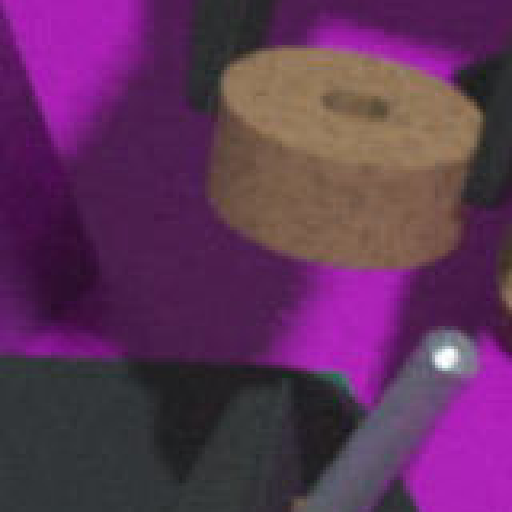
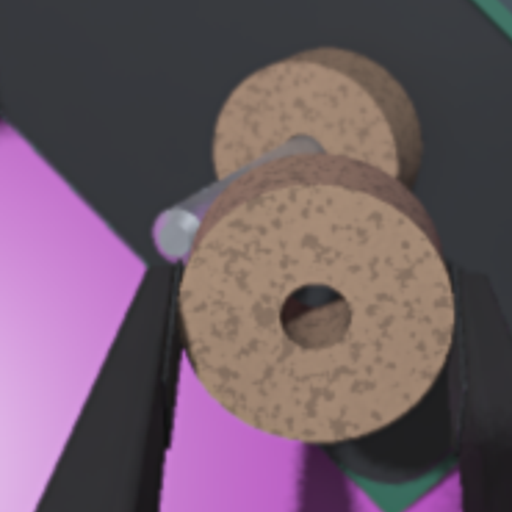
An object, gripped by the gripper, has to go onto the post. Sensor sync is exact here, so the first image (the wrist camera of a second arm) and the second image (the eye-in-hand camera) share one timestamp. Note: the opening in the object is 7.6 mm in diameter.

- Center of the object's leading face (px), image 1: (335, 205)
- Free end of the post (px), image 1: (459, 344)
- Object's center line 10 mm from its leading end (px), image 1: (351, 126)
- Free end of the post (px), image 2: (174, 240)
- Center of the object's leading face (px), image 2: (316, 275)
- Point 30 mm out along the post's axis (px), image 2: (45, 320)
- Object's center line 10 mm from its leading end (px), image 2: (315, 307)
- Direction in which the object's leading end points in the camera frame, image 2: [0.02, -0.29, 0.96]
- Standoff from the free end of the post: 5.2 mm
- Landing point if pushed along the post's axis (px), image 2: (332, 262)
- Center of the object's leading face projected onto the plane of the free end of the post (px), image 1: (314, 237)
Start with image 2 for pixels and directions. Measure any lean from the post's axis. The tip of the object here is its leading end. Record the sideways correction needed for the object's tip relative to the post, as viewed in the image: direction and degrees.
Right, 20°
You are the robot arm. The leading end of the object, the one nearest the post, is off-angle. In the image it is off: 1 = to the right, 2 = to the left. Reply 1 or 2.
2
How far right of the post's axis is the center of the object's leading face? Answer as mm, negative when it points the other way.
20.6
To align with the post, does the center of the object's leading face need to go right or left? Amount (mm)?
20.6 mm left
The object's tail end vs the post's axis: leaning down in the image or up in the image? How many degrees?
1° down
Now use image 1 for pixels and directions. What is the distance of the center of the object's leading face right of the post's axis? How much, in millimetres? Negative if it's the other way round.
-20.6
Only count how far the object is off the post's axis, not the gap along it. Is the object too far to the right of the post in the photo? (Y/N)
N
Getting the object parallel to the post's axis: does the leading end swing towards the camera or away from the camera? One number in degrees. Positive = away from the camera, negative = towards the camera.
2
